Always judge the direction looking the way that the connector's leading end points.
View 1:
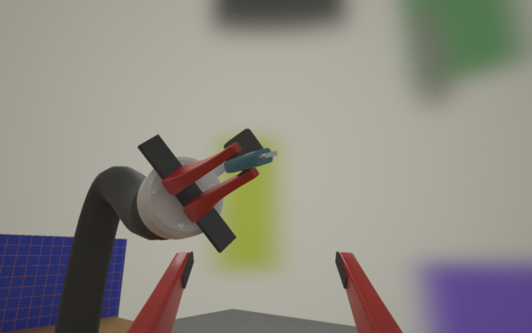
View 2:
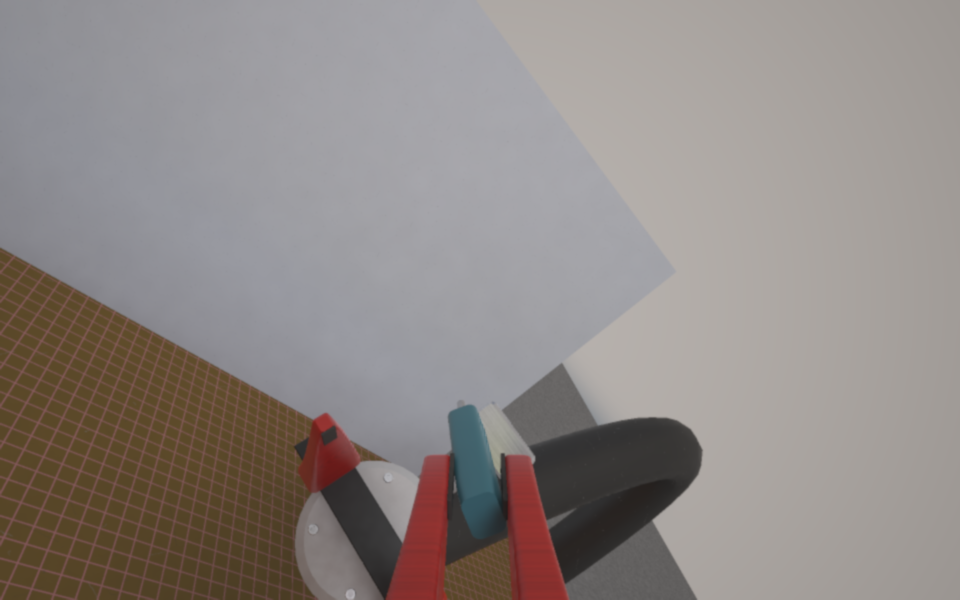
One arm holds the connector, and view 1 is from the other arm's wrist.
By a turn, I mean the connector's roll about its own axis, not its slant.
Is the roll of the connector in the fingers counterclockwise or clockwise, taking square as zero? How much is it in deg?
19 degrees counterclockwise
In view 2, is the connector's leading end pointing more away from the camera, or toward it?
Away
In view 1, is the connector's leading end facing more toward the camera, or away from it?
Toward
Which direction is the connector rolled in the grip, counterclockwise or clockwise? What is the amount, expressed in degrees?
19 degrees counterclockwise
